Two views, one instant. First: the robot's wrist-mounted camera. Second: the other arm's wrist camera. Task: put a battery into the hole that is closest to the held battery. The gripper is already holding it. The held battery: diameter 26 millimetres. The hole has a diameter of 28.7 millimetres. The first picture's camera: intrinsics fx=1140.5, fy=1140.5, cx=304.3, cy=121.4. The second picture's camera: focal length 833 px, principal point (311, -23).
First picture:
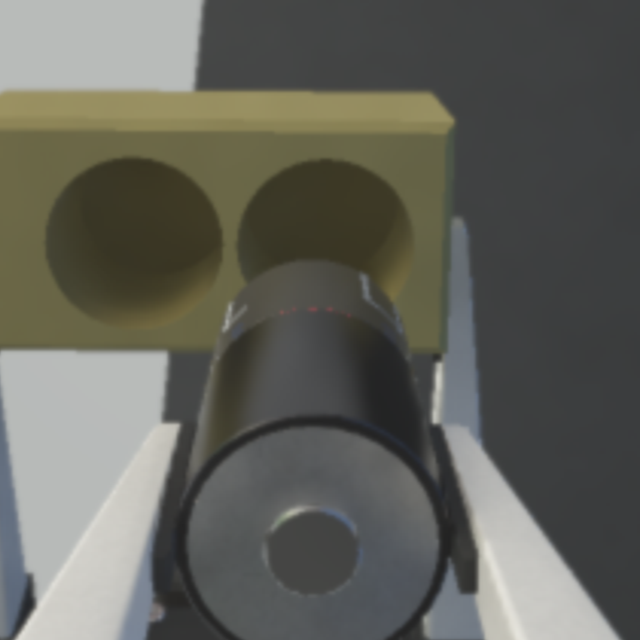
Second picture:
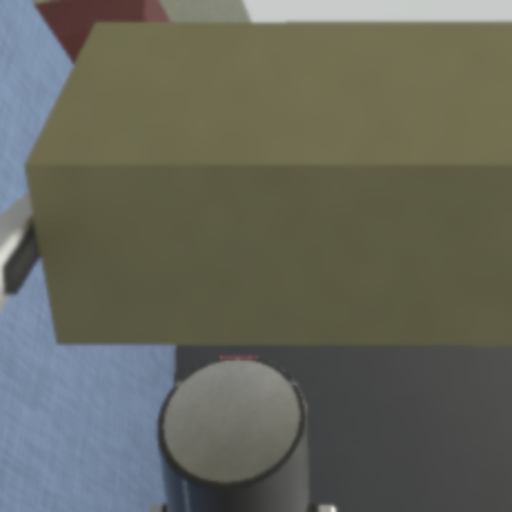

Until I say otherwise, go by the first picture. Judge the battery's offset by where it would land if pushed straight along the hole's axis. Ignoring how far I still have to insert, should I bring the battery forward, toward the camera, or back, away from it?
I should bring it forward.
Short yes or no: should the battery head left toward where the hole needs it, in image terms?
No
